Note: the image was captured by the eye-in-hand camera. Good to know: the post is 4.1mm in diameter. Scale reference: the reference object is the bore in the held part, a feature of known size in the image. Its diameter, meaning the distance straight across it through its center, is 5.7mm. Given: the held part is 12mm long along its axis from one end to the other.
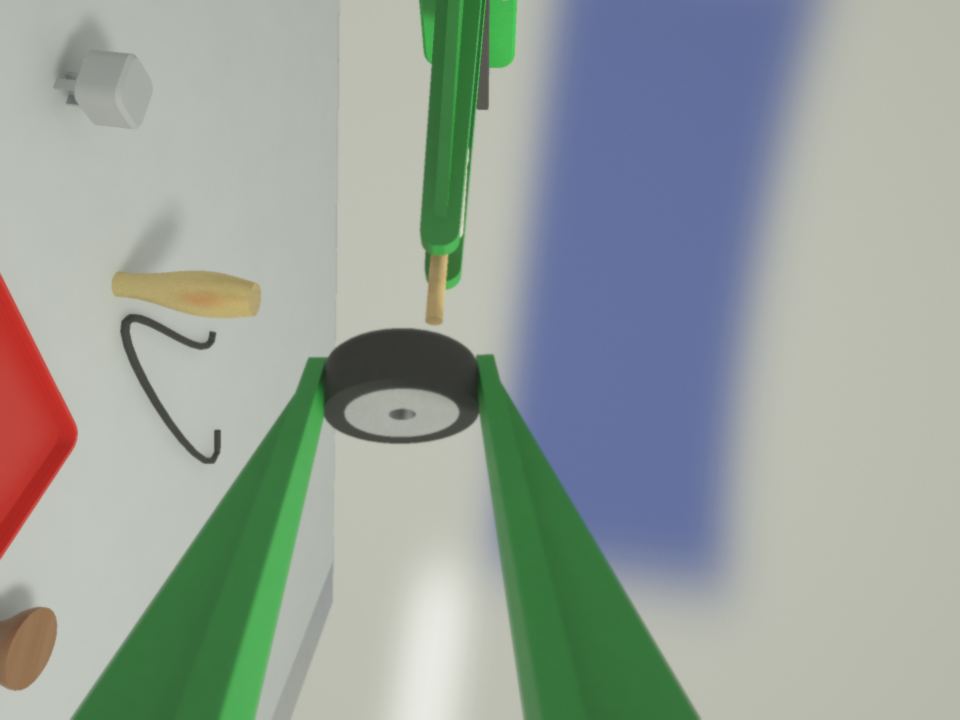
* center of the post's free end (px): (433, 321)
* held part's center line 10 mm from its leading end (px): (402, 406)
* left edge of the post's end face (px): (425, 320)
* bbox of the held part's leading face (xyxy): [326, 325, 476, 397]
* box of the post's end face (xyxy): [425, 316, 442, 325]
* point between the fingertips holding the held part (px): (402, 367)
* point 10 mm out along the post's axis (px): (430, 359)
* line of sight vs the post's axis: 59 degrees
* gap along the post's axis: 13 mm
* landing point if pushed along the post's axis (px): (407, 312)
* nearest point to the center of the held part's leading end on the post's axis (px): (429, 372)
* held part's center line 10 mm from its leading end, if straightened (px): (397, 407)

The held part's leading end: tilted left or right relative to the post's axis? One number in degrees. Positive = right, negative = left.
-5

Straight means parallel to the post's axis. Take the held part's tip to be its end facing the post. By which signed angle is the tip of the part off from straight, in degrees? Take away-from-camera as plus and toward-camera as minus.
+2°

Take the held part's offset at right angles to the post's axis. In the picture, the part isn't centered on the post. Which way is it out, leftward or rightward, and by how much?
Leftward, 6 mm

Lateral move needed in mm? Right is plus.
6 mm

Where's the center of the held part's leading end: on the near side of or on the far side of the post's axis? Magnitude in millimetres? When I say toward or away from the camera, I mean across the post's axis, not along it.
2 mm to the near side

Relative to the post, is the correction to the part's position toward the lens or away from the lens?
Away from the lens
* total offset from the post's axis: 7 mm
